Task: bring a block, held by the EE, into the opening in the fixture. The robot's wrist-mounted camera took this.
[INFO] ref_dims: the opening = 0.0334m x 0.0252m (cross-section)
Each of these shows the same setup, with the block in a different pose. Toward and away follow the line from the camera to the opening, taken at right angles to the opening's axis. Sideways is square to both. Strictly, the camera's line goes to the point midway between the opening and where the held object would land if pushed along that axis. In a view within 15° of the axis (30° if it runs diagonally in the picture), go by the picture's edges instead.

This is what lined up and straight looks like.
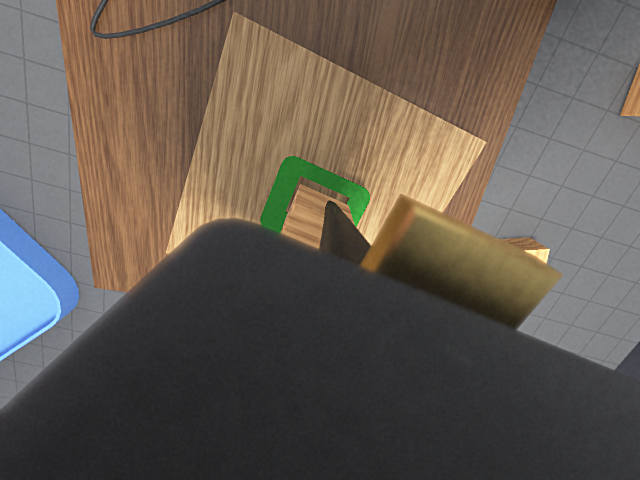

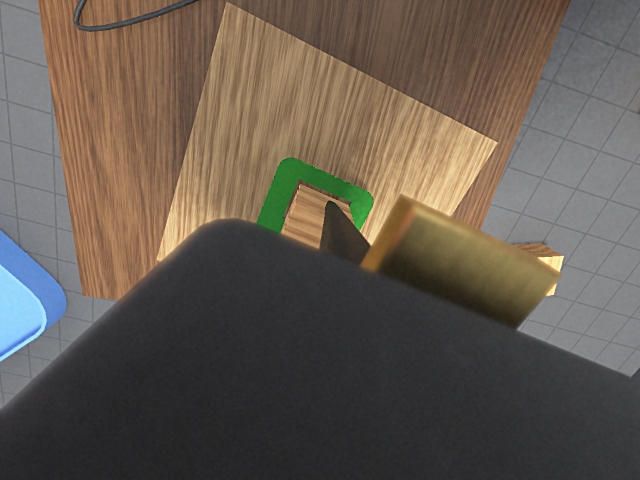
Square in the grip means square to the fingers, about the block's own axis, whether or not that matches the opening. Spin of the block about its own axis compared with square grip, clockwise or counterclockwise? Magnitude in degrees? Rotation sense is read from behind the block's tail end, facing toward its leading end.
0°
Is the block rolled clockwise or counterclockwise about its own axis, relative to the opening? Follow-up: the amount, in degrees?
0°
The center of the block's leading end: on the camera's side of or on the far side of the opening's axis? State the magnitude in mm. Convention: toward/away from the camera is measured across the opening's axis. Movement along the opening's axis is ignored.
0.8 mm to the far side

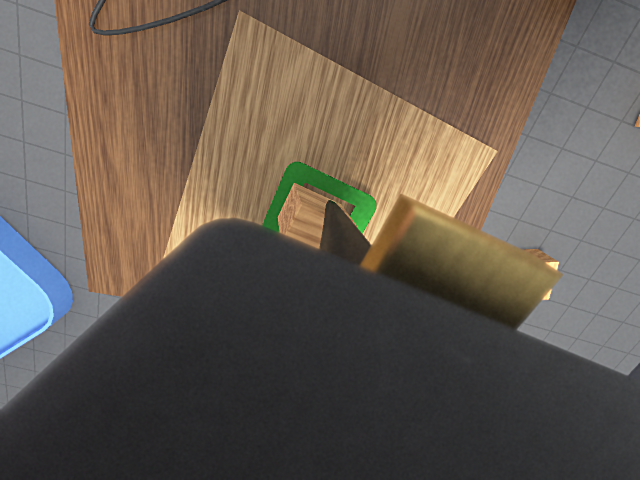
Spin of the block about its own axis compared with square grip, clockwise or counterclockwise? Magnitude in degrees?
3° clockwise
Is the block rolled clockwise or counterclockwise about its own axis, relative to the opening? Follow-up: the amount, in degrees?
2° clockwise
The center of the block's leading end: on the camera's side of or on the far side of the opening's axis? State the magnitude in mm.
2.9 mm to the camera's side

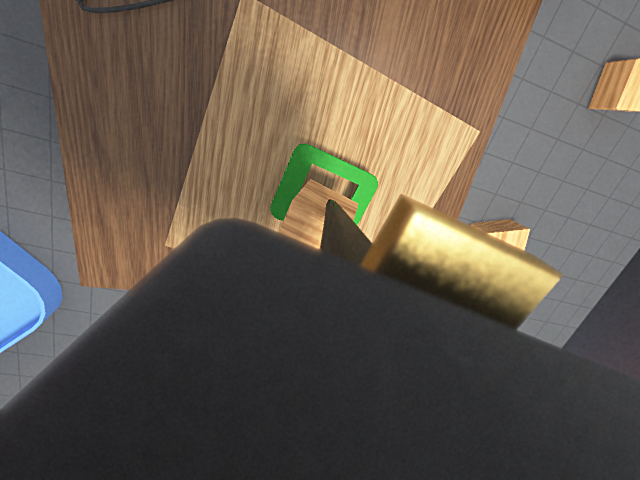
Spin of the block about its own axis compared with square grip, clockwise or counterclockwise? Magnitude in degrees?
1° clockwise
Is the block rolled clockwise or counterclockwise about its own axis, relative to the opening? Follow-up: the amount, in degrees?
1° counterclockwise
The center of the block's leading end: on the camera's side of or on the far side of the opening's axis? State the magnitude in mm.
1.1 mm to the far side

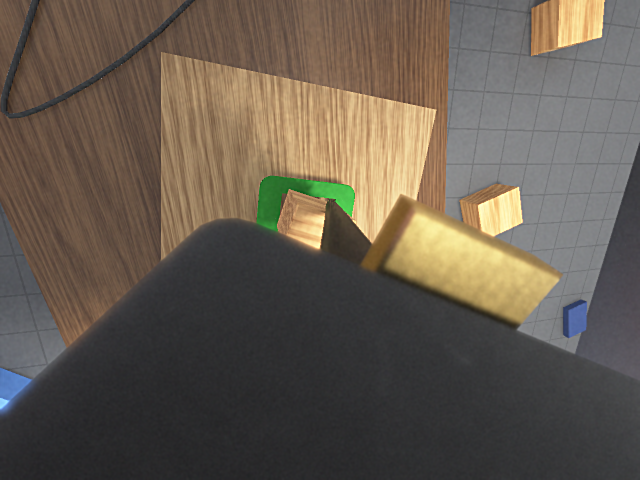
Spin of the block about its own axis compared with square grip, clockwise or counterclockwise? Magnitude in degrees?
3° counterclockwise
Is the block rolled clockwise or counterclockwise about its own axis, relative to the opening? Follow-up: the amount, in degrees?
12° clockwise
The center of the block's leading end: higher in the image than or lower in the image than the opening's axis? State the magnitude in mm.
2.6 mm higher

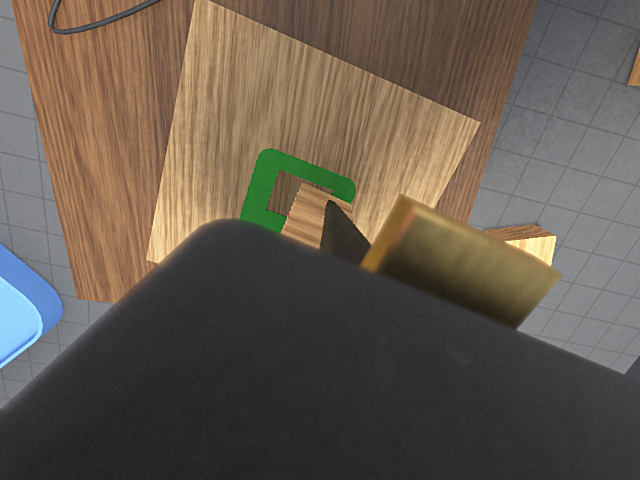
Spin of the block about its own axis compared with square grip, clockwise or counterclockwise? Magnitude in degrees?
0°
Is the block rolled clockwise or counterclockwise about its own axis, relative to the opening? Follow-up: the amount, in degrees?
3° clockwise
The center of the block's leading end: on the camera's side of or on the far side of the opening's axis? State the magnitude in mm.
3.8 mm to the far side

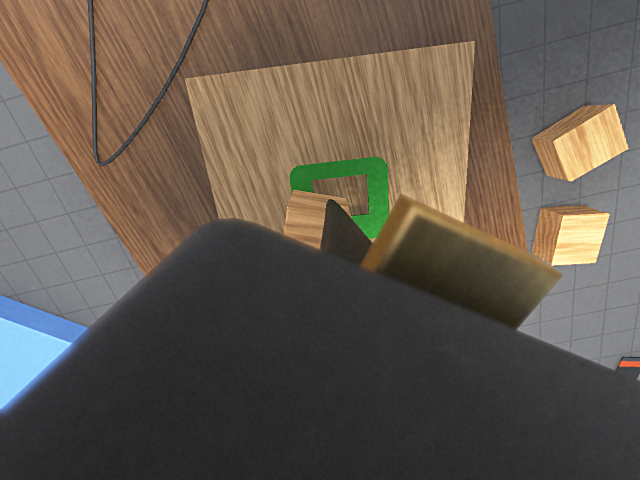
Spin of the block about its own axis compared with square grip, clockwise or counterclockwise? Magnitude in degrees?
15° counterclockwise
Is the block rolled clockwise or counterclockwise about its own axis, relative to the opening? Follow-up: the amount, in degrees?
16° clockwise
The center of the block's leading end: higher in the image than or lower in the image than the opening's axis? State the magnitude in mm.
6.0 mm lower

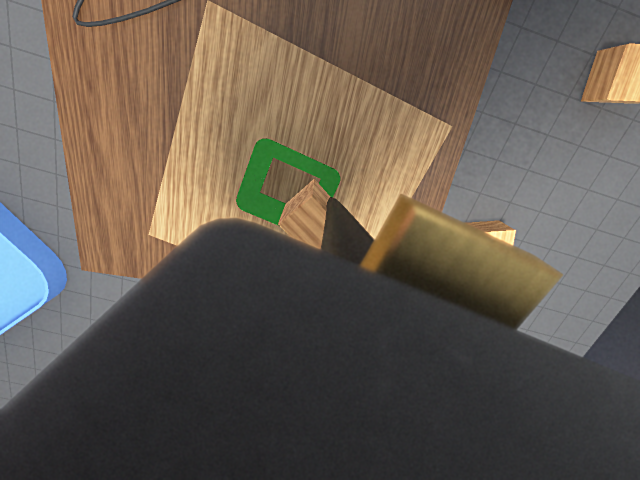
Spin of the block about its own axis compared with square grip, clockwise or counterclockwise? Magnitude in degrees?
24° clockwise
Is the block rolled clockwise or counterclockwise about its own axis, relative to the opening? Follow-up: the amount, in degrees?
24° clockwise
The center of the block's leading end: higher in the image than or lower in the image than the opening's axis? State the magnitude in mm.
8.4 mm lower
